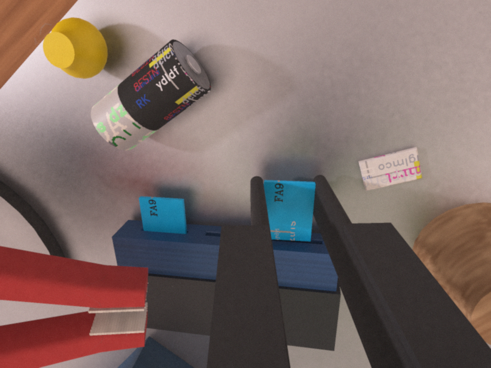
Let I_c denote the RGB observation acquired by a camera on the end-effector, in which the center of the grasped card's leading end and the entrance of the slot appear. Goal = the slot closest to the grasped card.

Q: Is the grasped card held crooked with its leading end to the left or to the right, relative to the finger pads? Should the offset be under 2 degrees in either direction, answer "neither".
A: neither
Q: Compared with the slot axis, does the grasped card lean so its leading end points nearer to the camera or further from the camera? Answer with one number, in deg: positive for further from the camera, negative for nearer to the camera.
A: 1
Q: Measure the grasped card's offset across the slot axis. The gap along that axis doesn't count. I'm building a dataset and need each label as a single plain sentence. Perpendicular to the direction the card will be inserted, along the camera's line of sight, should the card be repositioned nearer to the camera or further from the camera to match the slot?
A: It should be repositioned further from the camera.
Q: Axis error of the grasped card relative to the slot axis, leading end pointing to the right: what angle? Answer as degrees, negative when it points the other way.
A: -1
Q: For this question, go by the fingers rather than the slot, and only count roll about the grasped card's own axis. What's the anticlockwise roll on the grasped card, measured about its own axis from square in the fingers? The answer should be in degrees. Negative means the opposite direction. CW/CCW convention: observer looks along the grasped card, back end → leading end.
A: -7
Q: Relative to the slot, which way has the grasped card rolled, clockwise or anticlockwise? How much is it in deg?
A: anticlockwise, 4 degrees
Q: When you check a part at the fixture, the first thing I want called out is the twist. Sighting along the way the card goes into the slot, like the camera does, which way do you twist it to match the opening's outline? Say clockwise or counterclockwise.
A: clockwise
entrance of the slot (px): (297, 240)
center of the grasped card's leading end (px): (286, 239)
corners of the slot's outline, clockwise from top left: (272, 236), (322, 240), (322, 243), (271, 239)
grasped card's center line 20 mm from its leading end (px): (288, 204)
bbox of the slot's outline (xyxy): [271, 236, 322, 243]
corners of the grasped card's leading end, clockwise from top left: (262, 236), (310, 239), (310, 241), (262, 239)
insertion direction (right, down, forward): [0.02, 0.92, 0.39]
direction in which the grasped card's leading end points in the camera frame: [0.00, 0.91, 0.41]
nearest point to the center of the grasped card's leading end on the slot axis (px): (297, 237)
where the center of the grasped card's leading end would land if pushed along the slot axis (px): (286, 241)
